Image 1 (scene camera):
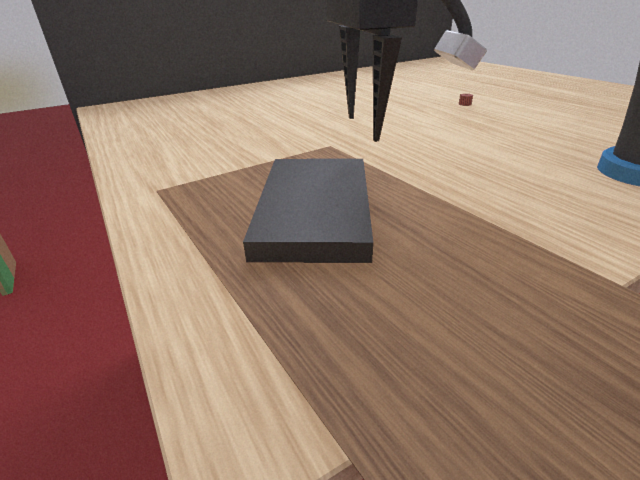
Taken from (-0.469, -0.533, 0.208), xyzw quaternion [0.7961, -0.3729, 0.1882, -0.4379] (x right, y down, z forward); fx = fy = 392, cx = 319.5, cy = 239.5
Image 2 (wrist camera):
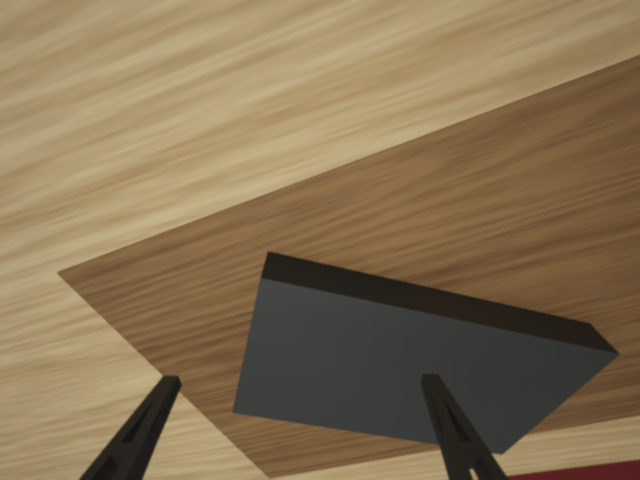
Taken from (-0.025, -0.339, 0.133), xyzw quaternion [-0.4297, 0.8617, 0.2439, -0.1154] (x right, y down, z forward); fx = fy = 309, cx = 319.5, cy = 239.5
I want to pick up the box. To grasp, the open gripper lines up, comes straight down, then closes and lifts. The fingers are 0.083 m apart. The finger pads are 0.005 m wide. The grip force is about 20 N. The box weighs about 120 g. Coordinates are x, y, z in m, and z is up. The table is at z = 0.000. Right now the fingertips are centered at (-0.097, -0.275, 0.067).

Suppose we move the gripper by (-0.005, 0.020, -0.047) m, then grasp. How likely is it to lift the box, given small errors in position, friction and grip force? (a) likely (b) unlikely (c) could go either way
b

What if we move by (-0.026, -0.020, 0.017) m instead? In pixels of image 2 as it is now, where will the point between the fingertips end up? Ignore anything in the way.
(398, 446)

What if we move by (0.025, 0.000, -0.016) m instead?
(258, 304)

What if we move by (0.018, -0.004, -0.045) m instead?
(287, 264)

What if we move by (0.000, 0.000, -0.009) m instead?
(301, 356)
